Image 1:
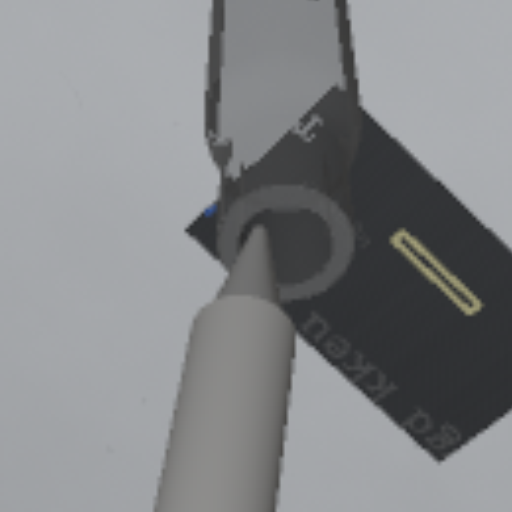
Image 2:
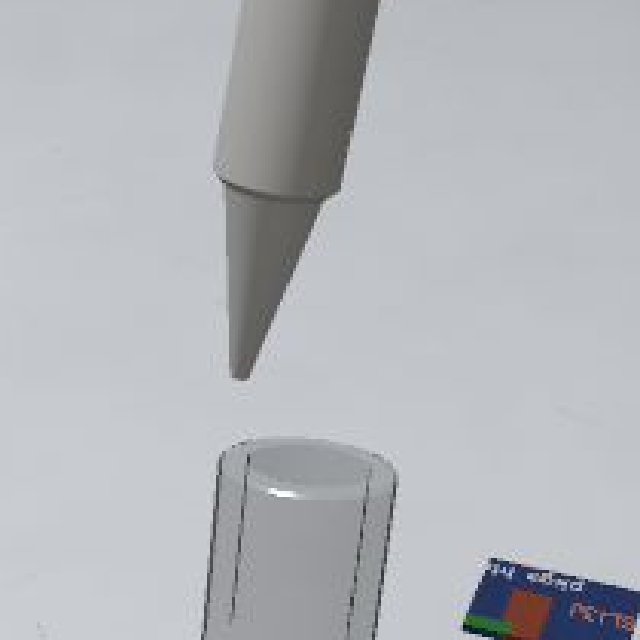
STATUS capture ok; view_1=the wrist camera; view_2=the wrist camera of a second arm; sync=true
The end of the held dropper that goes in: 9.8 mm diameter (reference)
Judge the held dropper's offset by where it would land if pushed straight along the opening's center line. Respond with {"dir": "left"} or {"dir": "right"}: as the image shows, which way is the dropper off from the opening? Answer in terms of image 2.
{"dir": "left"}

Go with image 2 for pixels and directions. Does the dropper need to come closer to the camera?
No.

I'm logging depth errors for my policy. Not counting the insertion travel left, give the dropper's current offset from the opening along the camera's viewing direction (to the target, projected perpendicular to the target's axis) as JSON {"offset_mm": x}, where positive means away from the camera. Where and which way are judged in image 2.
{"offset_mm": -5.1}

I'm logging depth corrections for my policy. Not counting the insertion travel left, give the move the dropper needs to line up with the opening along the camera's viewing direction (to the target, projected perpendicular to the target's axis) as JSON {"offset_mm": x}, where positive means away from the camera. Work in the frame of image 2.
{"offset_mm": 5.1}

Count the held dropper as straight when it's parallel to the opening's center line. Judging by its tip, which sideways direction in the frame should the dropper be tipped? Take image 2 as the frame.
Right

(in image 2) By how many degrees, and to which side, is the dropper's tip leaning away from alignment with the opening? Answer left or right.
5 degrees, left

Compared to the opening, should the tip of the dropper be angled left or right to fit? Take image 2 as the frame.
Right.

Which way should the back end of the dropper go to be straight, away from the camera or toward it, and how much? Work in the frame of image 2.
Away from the camera, 4 degrees.
